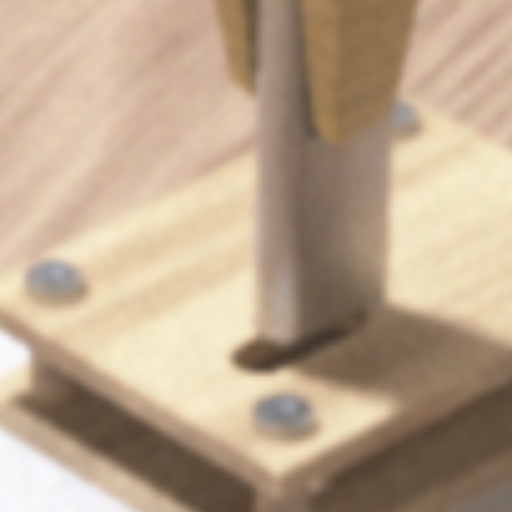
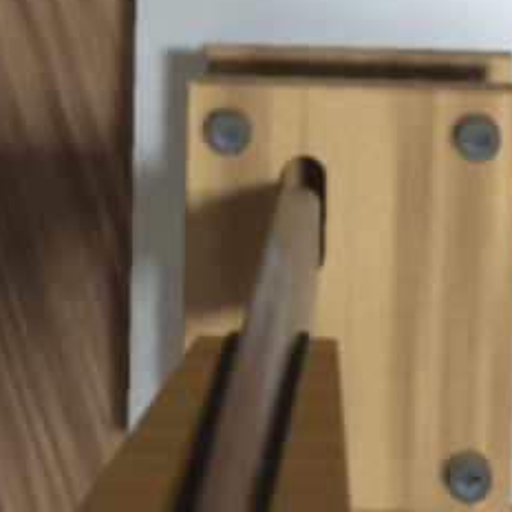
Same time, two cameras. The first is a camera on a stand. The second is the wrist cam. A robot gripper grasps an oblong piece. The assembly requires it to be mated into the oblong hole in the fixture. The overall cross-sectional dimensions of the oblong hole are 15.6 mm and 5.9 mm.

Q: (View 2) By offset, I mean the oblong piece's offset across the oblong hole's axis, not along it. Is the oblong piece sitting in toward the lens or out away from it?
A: out
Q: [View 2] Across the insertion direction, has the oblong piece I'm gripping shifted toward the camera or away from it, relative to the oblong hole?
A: It has shifted away from the camera.
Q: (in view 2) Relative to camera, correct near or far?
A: Near
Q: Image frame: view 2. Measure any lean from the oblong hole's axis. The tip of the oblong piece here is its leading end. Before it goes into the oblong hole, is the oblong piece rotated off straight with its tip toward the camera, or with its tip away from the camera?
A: It's rotated with its tip toward the camera.
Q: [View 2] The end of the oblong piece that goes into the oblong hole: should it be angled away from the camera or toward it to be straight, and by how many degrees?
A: Away from the camera, 2°
